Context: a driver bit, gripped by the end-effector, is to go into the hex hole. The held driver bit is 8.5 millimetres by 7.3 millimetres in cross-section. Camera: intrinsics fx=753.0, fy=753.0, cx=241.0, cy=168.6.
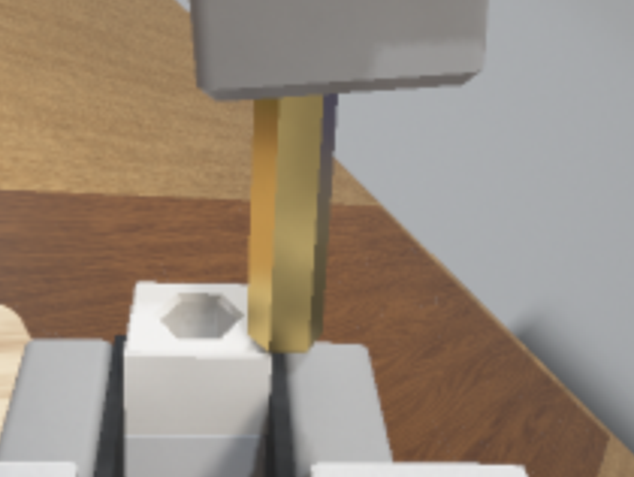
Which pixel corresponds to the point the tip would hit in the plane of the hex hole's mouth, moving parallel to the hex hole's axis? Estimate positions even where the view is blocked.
[284, 341]
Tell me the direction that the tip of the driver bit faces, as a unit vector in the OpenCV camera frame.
[-0.02, 0.95, 0.31]
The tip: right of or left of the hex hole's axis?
right
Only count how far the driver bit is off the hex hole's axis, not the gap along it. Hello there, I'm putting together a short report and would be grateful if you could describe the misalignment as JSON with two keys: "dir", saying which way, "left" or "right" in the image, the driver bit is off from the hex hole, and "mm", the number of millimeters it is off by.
{"dir": "right", "mm": 10}
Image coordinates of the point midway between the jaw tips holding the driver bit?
[312, 46]
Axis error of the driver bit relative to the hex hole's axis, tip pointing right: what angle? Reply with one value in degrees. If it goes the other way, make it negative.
+1.2
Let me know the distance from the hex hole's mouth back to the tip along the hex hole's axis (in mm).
0
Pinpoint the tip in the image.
[284, 337]
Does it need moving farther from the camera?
Yes.
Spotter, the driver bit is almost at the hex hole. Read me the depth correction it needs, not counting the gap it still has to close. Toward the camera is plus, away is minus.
-4 mm
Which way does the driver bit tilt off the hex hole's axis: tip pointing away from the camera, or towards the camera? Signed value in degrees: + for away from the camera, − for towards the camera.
-4.9
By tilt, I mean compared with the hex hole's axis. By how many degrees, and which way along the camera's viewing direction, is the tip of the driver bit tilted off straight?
4.9° toward the camera
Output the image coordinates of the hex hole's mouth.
[199, 315]
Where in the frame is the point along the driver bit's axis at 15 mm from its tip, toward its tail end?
[290, 212]
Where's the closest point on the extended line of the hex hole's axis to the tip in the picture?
[199, 312]
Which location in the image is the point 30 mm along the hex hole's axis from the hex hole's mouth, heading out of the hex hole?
[205, 66]
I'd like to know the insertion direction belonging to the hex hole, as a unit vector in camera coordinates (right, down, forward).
[-0.04, 0.92, 0.39]
